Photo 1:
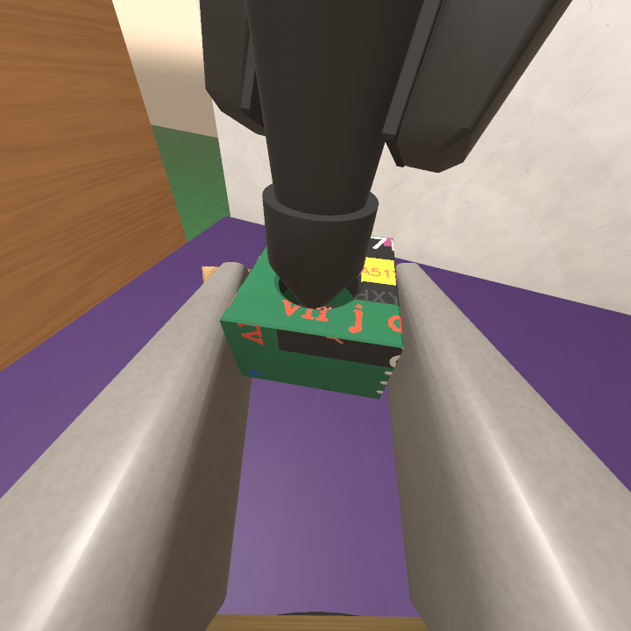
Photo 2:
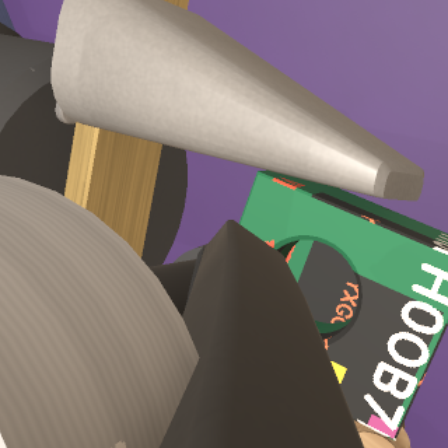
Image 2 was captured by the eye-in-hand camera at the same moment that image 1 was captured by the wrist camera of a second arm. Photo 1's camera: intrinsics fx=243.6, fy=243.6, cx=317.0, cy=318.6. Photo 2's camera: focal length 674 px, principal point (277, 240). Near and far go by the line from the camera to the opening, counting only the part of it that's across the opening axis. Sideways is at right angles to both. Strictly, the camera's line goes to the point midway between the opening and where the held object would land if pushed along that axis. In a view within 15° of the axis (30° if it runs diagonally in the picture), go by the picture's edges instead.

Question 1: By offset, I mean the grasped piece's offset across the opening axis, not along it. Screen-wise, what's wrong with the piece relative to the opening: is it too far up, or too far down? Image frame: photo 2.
It's too far up on the screen.
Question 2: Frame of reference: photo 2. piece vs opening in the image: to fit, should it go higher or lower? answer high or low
low
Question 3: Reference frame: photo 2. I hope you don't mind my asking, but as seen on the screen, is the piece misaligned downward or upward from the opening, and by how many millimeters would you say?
Upward, 5.6 mm
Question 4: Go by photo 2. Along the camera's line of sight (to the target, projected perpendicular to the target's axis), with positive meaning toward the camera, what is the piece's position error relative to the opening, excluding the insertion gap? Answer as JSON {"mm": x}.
{"mm": -4.7}
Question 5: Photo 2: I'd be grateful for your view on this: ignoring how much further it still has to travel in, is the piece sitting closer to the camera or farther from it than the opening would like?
farther
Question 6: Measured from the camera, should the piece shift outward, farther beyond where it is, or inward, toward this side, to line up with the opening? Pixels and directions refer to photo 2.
Inward
